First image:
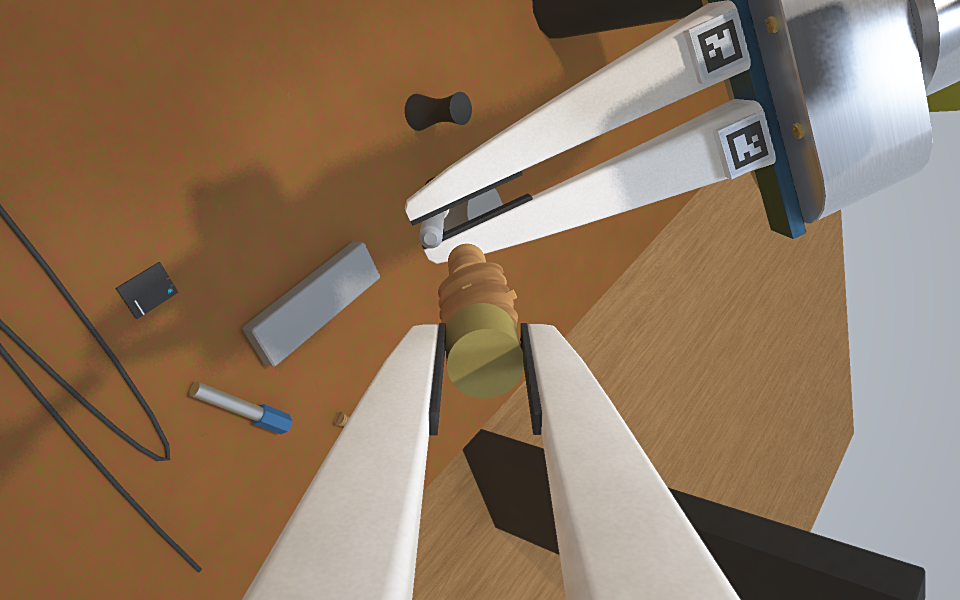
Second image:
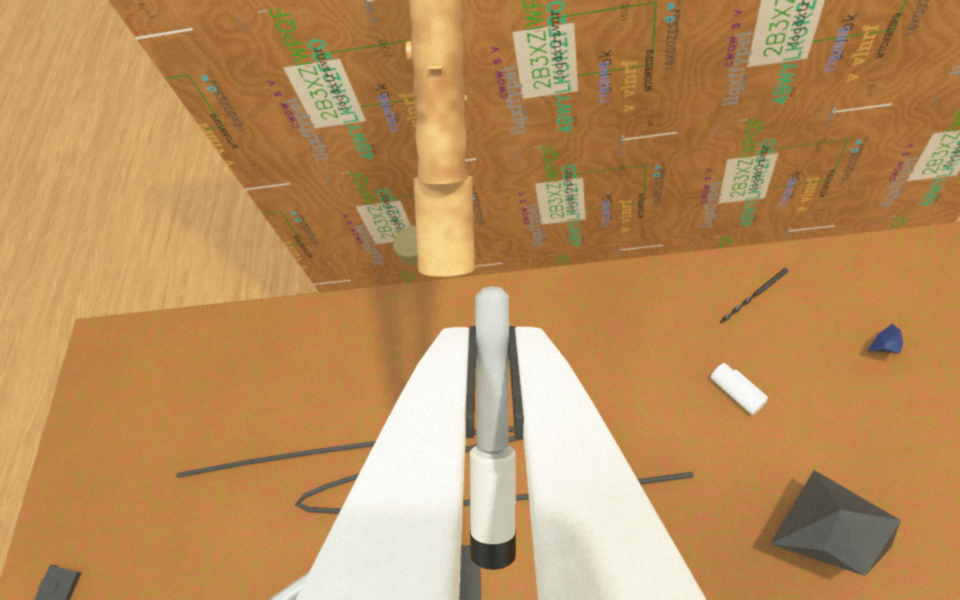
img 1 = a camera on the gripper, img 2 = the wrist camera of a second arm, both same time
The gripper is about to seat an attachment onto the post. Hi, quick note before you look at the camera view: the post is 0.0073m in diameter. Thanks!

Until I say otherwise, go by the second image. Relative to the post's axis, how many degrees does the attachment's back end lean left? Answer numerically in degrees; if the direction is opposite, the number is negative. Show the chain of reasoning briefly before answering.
Leading end at (446,270)
30 mm back along its center line: (440,120)
If it were straight, that would be at (443,119)
The difference has a component of 3.1 px left
At about 5.13 px/mm, that's 3.1 / 5.13 = 0.6 mm
Its back end leans asin(0.6 / 30) = 1° that way, so its leading end points right
Answer: 1

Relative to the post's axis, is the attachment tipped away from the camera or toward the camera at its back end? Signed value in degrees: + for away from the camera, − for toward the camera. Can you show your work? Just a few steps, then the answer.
If it were straight, the attachment would be seen about 79° from end-on
It's seen about 76° from end-on
Its back end leans 79 - 76 = 3° toward the camera, so its leading end points away from the camera
Answer: -3

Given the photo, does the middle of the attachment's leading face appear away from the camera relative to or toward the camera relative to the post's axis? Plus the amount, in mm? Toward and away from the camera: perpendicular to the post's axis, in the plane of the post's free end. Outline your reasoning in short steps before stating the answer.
The second image: leading end at (446,270), post at (492,288)
The first image: leading end at (466,261), post at (430,238)
Let g be the gap along the axis, d the offset away from the second image's camera, and s the offset to the right in the second image
s ≈ -9.6 mm
In the second image it looks 3.8 mm out along the axis: 0.98 g + 0.21 d + 0.01 s = 3.8
In the first image it looks 11.9 mm across the axis (right is positive): -0.84 d - 0.55 s = 11.9
Solving: g = 5.7 mm, d = -7.9 mm
Answer: Toward, 7.9 mm

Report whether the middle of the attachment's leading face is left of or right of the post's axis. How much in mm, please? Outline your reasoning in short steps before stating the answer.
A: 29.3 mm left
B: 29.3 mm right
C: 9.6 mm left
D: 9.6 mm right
Leading end at (446,270), post at (492,288)
Gap along the axis ≈ 5.7 mm
Pushed straight on, it lands at (447,297)
Its miss has a component of 45.1 px left
Scale that way ≈ 4.69 px/mm
Offset = 45.1 / 4.69 = 9.6 mm
Answer: C
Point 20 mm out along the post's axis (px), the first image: (427,259)
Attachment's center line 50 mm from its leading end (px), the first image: (478,327)
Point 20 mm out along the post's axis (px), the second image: (491,196)
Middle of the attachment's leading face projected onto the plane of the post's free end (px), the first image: (466,255)

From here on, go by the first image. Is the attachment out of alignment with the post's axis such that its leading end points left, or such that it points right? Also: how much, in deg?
Left, 3°

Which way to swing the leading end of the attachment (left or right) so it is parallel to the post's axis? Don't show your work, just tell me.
Right
